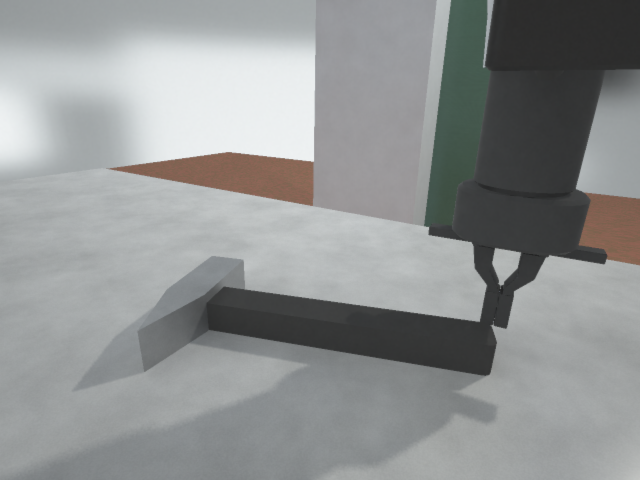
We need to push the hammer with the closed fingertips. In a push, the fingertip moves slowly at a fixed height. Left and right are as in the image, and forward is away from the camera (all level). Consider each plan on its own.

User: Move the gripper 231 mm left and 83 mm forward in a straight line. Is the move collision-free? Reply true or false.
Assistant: false

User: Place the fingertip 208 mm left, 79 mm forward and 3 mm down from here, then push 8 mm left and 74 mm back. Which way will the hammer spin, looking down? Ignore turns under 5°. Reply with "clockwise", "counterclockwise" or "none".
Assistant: none

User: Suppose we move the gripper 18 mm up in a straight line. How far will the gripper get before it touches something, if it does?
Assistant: All the way
